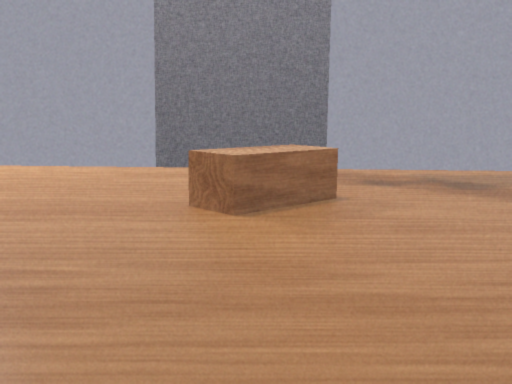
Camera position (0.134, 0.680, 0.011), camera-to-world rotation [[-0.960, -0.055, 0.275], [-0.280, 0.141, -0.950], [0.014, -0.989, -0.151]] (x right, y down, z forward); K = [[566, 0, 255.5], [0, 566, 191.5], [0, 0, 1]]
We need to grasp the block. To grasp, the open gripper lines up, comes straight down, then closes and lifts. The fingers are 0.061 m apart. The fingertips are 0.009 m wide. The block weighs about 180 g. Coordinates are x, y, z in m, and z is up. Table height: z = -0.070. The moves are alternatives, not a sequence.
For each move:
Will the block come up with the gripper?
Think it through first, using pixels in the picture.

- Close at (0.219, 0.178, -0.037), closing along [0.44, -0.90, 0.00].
Open fingertips: (312, 157) and (331, 164)
Their height above the table: 0.033 m
Way in: clear.
The fingers overlap it by 0.012 m from their tips.
They meet a corner or a slope.
That's too steep for friction to hold.
Answer: No.

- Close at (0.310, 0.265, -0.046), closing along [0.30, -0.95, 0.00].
Open fingertips: (192, 172) and (185, 181)
Their height above the table: 0.024 m
Way in: clear.
The fingers overlap it by 0.021 m from their tips.
They meet a corner or a slope.
That's too steep for friction to hold.
Answer: No.
